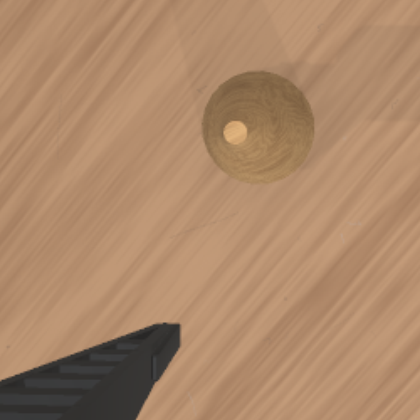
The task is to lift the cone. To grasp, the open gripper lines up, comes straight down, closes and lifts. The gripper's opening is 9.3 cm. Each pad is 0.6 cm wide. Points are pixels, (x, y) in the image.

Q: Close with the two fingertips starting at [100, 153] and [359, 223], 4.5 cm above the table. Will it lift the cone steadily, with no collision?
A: No
